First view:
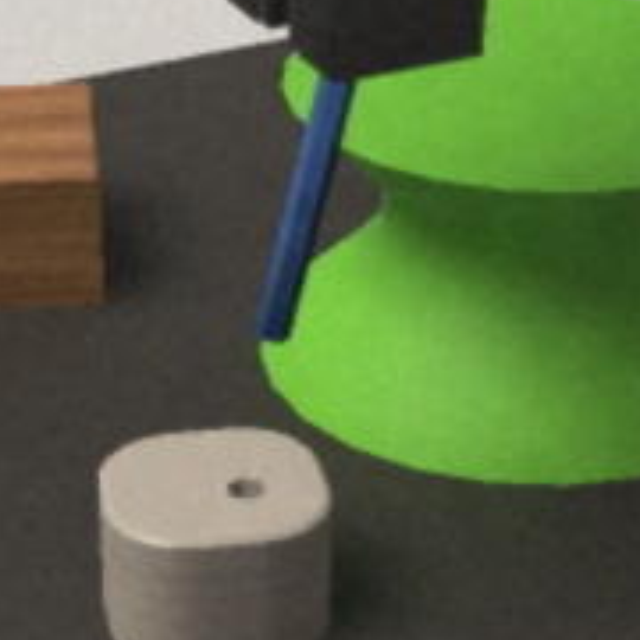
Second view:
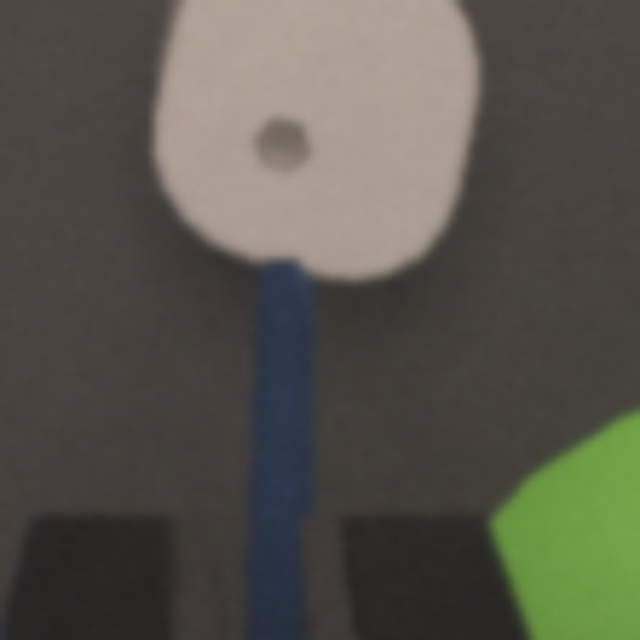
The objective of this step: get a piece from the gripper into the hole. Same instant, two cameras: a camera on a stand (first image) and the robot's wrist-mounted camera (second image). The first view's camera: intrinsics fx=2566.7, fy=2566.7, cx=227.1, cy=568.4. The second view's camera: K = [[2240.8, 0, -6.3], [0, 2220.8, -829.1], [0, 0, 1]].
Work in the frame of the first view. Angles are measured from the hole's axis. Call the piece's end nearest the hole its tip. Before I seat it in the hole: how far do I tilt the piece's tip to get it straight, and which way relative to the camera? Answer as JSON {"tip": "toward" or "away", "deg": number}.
{"tip": "away", "deg": 2.4}

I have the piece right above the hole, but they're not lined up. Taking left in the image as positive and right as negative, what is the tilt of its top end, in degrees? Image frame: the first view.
-13.1°

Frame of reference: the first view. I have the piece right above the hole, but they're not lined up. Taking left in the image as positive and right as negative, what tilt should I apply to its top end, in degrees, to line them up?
13.1°

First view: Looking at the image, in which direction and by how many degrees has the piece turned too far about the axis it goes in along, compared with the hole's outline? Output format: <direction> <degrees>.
counterclockwise 15.2

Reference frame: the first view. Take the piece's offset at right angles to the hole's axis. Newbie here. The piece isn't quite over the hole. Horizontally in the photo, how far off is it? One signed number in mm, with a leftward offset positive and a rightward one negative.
-2.7 mm

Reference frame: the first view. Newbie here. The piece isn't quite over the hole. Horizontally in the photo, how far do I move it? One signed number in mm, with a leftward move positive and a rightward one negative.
+2.7 mm
